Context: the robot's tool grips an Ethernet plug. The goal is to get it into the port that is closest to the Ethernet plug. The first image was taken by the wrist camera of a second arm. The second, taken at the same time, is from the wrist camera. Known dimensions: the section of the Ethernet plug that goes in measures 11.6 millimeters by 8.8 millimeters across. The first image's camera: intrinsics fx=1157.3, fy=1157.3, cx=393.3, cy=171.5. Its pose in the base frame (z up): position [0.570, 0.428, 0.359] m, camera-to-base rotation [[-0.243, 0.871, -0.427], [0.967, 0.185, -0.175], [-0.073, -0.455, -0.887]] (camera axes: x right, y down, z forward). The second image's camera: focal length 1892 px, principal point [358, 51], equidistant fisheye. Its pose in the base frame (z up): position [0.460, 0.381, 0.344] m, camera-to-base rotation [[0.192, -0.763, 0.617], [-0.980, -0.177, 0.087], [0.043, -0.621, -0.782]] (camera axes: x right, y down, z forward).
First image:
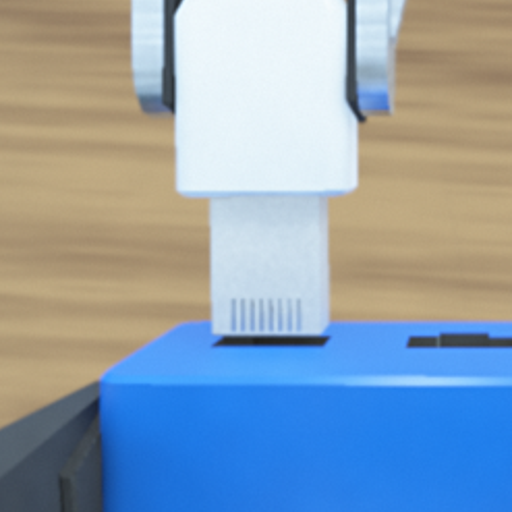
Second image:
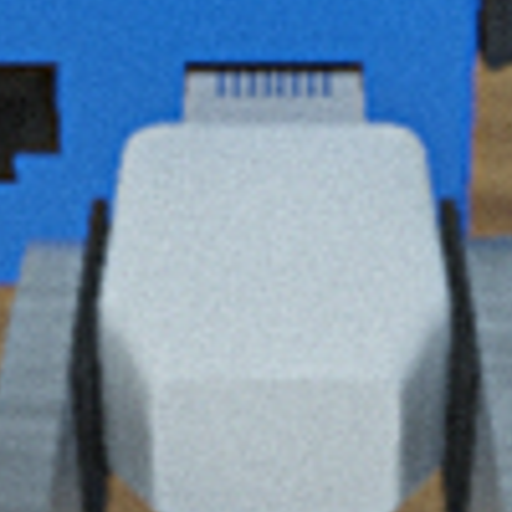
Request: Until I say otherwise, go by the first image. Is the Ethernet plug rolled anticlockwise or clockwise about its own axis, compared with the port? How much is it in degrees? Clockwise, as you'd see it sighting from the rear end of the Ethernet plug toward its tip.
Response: 0 deg
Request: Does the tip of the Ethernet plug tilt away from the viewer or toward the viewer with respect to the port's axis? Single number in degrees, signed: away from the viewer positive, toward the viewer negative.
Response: 0
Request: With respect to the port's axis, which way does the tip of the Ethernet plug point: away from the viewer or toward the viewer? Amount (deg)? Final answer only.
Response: 0 deg
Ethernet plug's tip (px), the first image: [271, 331]
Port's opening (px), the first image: [272, 341]
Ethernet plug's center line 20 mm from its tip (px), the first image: [269, 147]
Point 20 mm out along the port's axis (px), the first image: [269, 157]
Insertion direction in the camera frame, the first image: [0.01, 1.00, 0.03]
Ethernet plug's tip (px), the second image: [274, 116]
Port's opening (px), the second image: [274, 110]
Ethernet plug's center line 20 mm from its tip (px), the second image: [274, 260]
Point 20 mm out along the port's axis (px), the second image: [274, 251]
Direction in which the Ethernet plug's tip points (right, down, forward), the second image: [-0.04, -0.39, 0.92]
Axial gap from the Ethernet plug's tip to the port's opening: 1.1 mm
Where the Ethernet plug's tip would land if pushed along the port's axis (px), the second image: [274, 110]
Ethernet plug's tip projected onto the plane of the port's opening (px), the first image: [272, 341]
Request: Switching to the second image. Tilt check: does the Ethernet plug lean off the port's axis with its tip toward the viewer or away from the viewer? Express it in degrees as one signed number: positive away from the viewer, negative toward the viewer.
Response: 0
